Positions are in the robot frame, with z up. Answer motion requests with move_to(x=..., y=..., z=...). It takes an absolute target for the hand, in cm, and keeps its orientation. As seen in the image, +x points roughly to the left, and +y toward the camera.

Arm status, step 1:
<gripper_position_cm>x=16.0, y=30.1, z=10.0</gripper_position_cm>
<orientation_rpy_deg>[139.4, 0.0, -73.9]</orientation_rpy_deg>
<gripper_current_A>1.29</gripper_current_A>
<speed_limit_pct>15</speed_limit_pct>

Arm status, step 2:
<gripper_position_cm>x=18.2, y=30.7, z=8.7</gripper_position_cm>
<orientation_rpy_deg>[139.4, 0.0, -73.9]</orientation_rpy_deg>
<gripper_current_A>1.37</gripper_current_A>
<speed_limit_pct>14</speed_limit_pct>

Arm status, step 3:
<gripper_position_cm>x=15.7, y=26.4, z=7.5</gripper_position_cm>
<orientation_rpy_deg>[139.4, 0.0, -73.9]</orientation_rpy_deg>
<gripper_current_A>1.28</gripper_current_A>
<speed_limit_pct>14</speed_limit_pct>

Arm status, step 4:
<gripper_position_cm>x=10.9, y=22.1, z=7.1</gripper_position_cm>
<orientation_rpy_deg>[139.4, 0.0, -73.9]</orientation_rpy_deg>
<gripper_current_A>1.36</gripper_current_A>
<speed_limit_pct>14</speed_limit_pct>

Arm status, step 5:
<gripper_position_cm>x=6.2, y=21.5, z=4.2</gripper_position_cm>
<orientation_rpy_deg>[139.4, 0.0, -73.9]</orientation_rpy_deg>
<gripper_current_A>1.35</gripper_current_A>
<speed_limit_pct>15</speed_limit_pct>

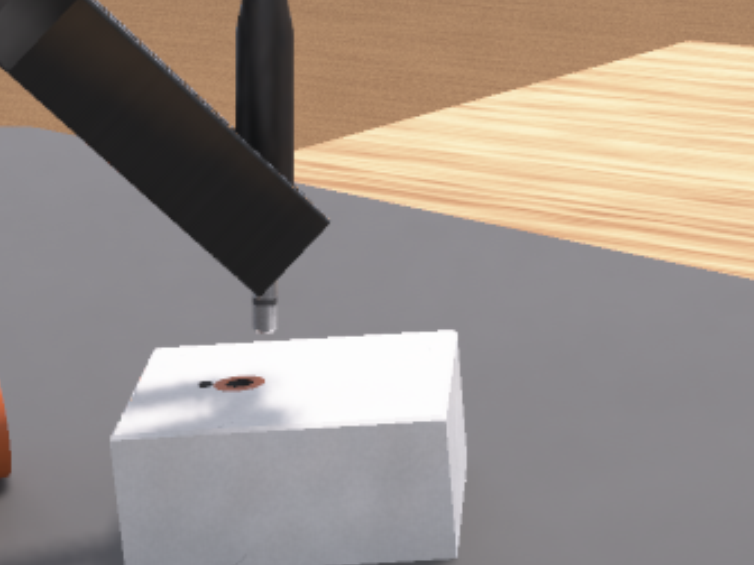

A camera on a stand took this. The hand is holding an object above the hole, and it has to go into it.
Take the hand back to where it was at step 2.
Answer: move_to(x=18.2, y=30.7, z=8.7)
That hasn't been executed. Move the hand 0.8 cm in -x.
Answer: move_to(x=5.4, y=21.5, z=4.2)
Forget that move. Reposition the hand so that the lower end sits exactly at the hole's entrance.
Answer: move_to(x=6.7, y=21.2, z=3.4)
